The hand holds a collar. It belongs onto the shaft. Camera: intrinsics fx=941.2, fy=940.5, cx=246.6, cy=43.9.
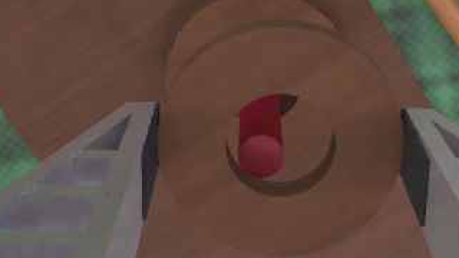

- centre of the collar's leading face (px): [279, 133]
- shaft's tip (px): [260, 156]
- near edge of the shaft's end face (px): [259, 135]
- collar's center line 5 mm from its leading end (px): [280, 145]
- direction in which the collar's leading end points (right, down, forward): [0.00, -0.27, 0.96]
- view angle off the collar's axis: 21°
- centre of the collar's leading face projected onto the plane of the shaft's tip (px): [279, 132]
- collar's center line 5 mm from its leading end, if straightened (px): [280, 145]
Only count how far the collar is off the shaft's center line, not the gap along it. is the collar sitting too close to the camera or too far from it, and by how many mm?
too close to the camera, 3.9 mm
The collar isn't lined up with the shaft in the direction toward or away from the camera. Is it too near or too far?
Too near
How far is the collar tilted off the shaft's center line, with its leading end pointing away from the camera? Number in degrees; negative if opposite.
0
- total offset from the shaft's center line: 4.9 mm
